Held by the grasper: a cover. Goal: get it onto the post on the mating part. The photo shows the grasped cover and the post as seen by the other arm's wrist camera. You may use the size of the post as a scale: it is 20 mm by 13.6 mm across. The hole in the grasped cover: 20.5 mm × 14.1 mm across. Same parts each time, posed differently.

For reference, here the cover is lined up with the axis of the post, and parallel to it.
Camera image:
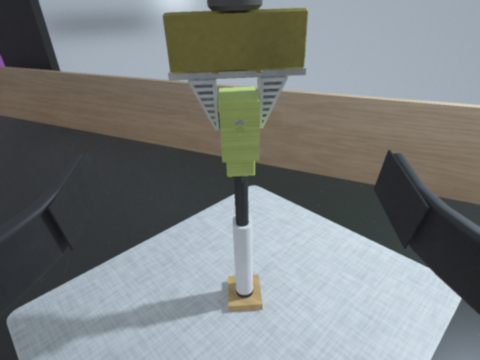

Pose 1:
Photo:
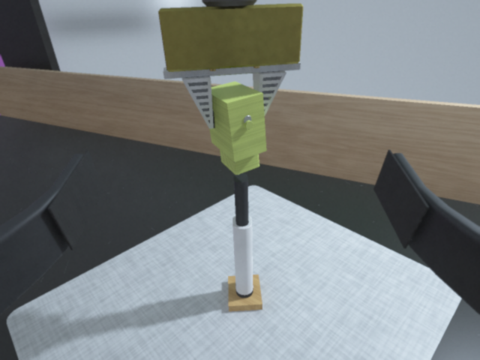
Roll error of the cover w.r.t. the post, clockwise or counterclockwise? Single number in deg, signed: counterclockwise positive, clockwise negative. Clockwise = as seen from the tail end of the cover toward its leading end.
26
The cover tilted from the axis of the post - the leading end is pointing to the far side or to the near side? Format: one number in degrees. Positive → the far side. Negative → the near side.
4
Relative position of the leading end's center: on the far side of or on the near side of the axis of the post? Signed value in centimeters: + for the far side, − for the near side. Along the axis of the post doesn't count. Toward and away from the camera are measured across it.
0.28
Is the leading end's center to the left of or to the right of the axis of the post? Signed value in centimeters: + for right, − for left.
-0.02
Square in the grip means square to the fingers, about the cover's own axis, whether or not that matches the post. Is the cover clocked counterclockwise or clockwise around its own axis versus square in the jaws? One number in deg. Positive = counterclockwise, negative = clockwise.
17

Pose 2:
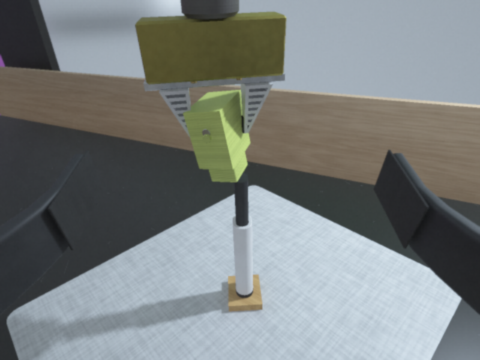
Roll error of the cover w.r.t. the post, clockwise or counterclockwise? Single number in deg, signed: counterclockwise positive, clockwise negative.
-22
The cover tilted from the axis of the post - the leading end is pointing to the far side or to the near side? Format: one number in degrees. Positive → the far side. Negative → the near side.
2
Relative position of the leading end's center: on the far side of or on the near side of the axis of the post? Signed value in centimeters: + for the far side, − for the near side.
-0.37
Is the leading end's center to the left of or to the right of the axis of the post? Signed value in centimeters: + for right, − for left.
-0.99
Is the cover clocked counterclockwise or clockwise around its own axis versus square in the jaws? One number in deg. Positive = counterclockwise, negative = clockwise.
-29
